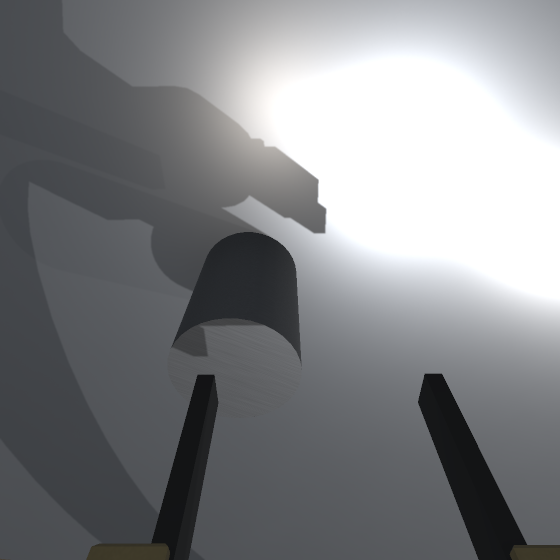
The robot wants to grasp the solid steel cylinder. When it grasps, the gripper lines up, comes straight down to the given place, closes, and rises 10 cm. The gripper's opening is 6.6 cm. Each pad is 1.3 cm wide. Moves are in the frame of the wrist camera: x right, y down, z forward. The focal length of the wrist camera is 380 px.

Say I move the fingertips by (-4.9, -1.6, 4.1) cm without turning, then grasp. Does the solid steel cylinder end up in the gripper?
No
